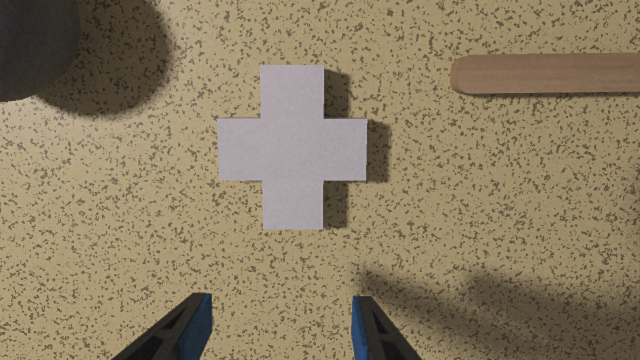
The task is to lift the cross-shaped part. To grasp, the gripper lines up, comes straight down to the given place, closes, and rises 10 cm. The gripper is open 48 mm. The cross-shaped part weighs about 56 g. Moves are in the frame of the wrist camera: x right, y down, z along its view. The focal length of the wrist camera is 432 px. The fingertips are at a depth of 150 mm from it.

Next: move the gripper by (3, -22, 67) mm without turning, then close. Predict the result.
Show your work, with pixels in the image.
Open fingertips: (251, 227) and (347, 229)
Their height above the table: 13 mm
Way in: clear.
The fingers overlap it by 5 mm from their tips.
Width at the pads: 28 mm
Once gripped, the pads press on it head-on.
Weight: about 56 g
Center of mass: (293, 148), 37 mm horizontally from the middle of where it's gripped
The pads can hold that.
Answer: It's held firmly, and lifts cleanly.
